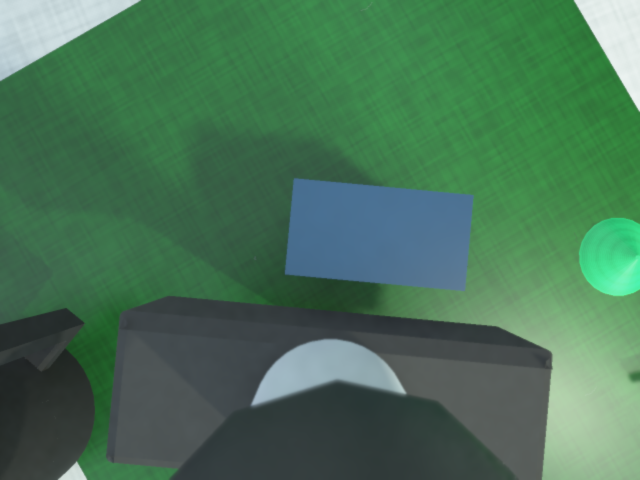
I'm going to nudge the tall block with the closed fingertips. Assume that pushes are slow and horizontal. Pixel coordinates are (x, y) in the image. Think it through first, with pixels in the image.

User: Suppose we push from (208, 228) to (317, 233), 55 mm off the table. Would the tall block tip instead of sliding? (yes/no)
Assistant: Center of mass: (366, 236)
The push is 55 mm up, and the edge of the base is 31 mm past the center of mass.
Tipping takes table friction over about 0.6, and most tables have less.
Answer: no
